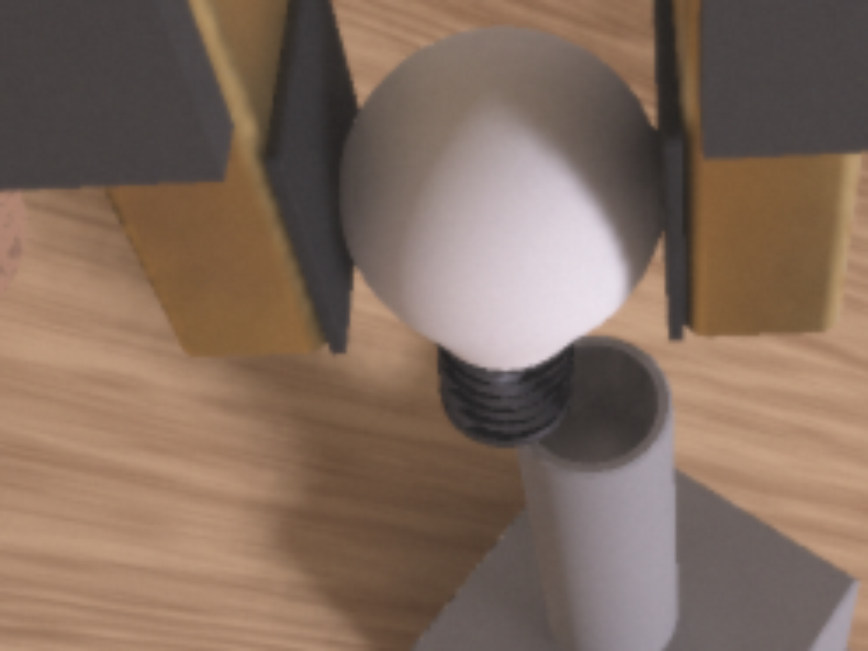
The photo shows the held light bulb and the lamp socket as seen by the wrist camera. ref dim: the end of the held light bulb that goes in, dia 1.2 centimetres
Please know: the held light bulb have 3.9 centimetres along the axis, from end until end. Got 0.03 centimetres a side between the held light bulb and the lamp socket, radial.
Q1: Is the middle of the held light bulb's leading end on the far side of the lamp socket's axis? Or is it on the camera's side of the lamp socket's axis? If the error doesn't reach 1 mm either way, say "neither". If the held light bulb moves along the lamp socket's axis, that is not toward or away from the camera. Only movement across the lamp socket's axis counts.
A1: Camera's side
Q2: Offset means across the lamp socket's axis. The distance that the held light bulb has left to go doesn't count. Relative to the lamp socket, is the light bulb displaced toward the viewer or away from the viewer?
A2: Toward the viewer
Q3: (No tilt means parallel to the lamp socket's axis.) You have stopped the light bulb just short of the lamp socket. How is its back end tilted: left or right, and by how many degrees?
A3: Right, 5°
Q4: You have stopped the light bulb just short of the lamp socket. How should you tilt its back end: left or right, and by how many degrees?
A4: Left, 5°
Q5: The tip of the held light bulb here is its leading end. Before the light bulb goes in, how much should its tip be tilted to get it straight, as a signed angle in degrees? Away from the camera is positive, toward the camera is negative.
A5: +4°
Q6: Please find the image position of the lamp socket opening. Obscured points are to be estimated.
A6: (591, 402)
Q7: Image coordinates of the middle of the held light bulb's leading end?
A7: (506, 394)
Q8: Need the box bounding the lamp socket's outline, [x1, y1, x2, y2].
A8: [523, 345, 658, 463]
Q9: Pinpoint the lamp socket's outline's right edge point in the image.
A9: (657, 392)
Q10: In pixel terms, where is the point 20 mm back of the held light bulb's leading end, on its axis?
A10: (504, 248)
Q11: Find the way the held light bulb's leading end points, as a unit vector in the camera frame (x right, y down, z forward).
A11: [-0.02, 0.68, 0.73]
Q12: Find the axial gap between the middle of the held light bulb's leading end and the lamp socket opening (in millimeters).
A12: 7.4
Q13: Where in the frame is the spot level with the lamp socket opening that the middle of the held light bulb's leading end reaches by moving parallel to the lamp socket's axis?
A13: (514, 434)
